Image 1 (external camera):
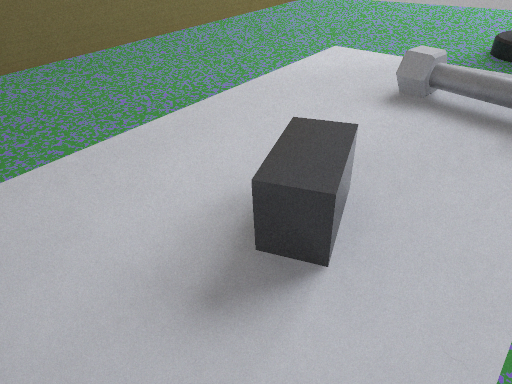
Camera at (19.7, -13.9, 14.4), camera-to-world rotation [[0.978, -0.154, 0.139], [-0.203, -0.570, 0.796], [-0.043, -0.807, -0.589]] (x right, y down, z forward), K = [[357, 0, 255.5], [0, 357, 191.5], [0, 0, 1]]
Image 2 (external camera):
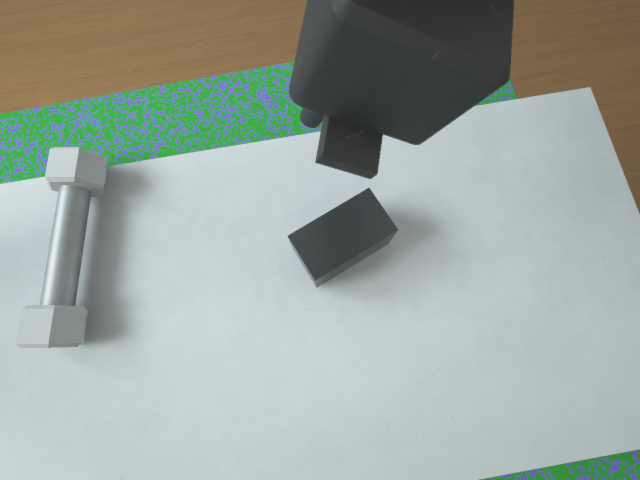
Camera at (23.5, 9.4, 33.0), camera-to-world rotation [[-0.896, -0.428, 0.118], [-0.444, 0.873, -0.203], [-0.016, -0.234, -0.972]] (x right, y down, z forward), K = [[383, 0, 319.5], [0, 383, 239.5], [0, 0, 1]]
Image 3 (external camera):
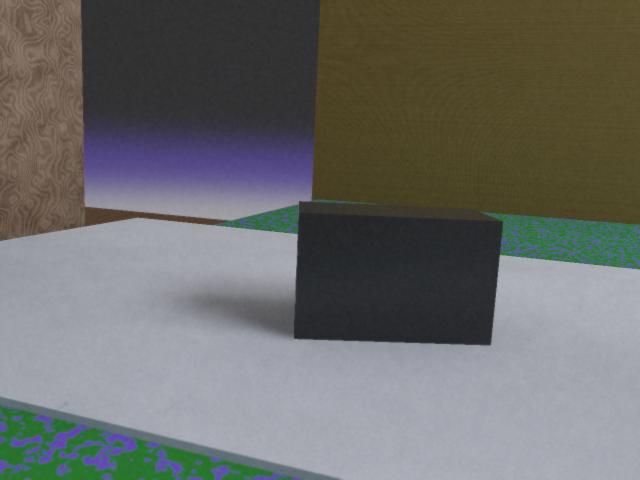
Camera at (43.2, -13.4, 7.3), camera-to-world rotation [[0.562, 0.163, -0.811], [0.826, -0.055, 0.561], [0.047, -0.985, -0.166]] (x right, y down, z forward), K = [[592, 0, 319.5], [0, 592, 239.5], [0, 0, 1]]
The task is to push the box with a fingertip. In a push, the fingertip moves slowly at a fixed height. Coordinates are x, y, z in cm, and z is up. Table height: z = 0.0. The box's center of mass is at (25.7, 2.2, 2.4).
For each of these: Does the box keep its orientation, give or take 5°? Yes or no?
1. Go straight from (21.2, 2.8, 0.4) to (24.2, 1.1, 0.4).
No
